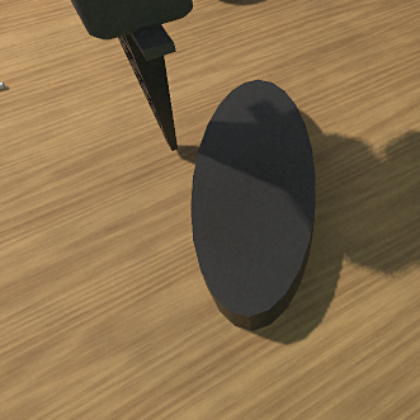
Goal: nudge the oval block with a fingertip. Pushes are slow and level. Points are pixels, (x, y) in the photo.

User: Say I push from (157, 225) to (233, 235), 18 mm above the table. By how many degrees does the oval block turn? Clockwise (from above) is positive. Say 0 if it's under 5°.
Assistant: -16
